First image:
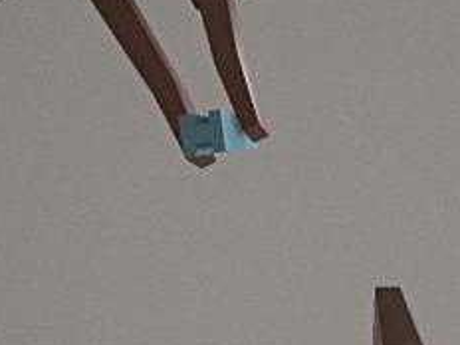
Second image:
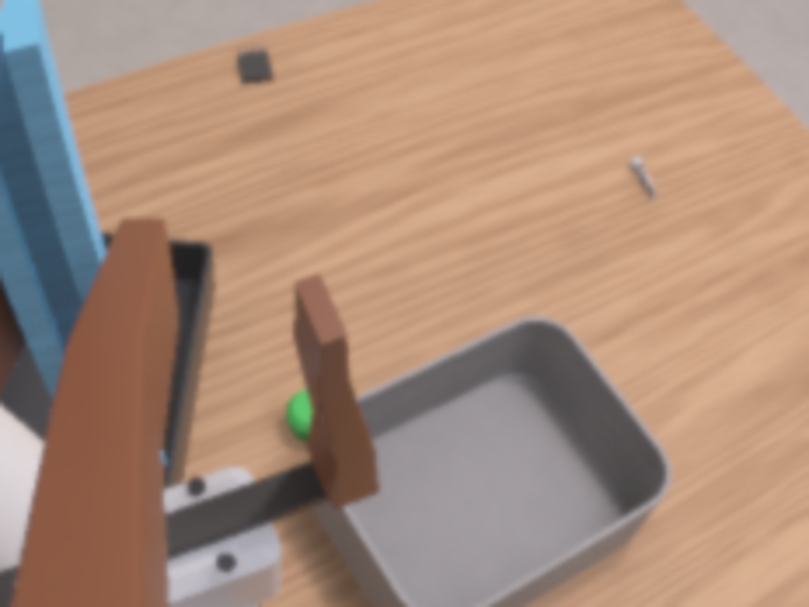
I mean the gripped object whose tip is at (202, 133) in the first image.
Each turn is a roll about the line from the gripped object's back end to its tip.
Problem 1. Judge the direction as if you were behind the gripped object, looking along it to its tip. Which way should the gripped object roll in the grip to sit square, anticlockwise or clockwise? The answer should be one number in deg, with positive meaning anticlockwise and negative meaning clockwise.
-17
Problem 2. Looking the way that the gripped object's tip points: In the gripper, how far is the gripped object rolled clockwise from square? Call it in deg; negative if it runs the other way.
-17
